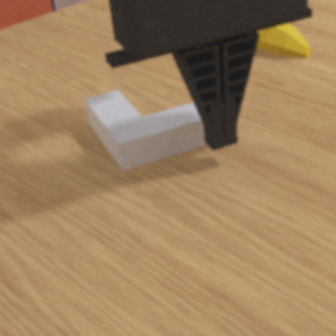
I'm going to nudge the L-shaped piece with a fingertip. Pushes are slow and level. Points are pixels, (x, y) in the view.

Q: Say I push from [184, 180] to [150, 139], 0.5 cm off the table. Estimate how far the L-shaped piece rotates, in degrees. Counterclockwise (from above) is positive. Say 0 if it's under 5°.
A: 0
